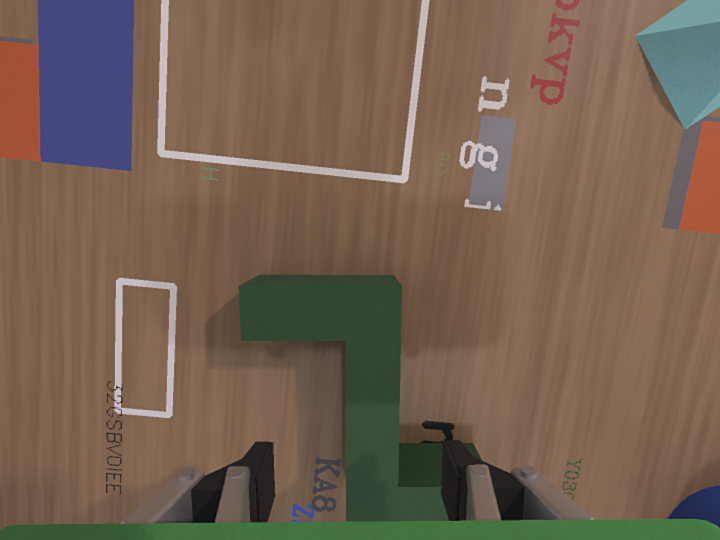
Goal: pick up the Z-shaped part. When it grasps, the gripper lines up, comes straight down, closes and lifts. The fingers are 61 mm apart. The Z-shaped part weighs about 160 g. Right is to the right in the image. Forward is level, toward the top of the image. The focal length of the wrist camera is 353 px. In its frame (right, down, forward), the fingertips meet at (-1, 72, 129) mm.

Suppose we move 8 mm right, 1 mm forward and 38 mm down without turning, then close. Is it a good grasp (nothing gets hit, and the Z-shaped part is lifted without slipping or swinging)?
Yes.
